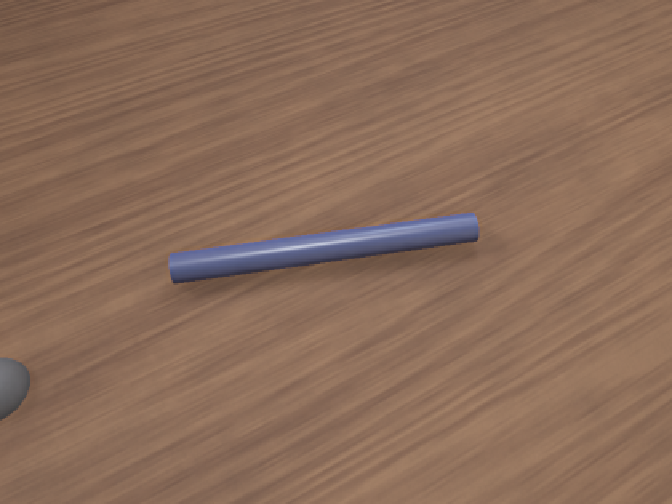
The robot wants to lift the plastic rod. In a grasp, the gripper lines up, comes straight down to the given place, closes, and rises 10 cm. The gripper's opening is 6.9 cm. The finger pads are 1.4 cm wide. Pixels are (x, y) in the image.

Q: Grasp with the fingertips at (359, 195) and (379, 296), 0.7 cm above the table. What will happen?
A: It's held firmly, and lifts cleanly.
